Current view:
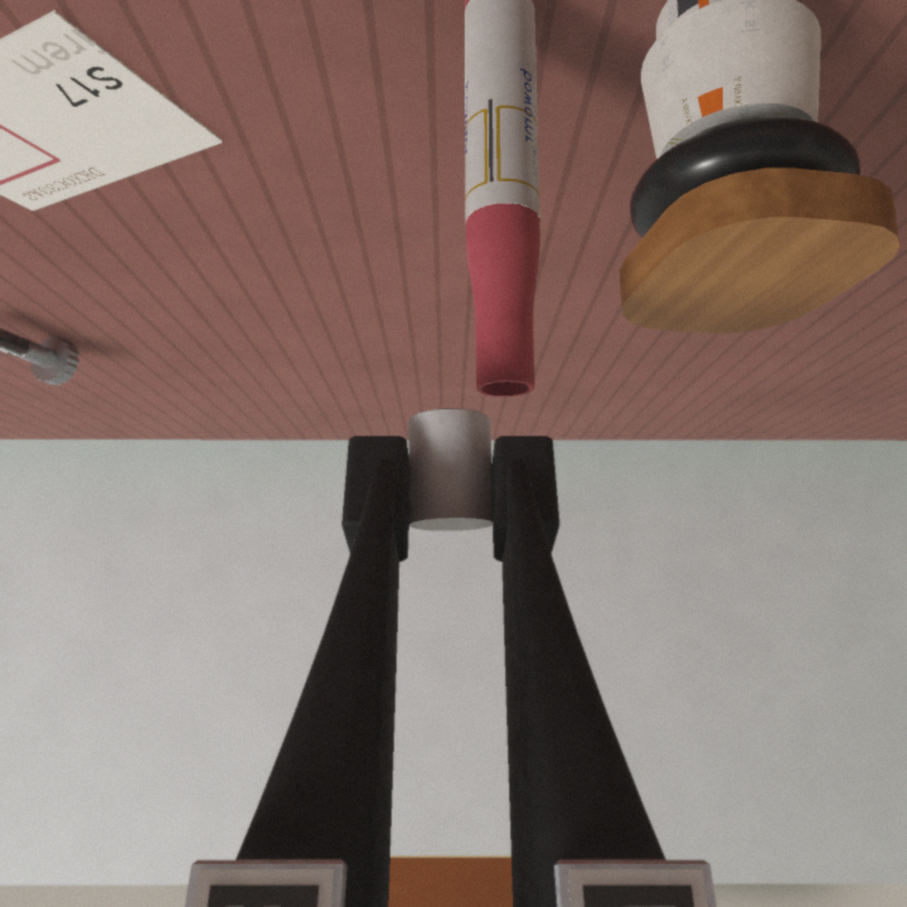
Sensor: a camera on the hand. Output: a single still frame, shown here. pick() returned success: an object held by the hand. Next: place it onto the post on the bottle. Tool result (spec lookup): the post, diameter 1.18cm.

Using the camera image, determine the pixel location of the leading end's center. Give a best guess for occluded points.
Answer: [449, 420]
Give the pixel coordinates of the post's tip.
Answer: [505, 389]
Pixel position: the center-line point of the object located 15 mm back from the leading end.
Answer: [450, 499]
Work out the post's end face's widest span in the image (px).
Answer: 59 px
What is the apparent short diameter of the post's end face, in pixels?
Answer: 17 px
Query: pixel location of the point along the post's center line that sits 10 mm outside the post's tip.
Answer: [506, 437]
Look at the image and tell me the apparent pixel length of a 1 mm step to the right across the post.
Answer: 5.0
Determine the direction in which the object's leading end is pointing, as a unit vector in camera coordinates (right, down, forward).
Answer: [-0.02, -0.97, 0.25]
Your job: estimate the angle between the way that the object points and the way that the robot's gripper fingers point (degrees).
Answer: 17°
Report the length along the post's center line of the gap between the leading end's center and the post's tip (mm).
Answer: 9.0 mm
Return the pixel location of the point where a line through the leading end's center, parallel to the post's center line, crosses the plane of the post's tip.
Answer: [449, 373]
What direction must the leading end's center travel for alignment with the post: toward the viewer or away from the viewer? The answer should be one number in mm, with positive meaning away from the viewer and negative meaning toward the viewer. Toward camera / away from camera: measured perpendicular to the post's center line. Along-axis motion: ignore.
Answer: 10.6
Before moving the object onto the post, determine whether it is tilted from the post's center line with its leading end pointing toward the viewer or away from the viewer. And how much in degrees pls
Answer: away, 2°
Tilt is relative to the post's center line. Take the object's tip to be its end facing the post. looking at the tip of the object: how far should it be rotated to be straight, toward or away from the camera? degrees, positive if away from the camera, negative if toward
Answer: -2°
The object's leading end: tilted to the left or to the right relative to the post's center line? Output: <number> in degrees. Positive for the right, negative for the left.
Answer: -1
